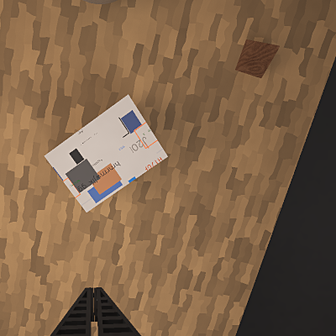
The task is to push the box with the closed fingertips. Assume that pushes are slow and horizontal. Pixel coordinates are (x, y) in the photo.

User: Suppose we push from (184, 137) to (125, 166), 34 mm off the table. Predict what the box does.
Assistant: It slides, and turns clockwise by about 25° (seen from above).

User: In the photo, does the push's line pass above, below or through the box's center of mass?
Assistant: Below it

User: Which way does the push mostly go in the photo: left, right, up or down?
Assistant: left
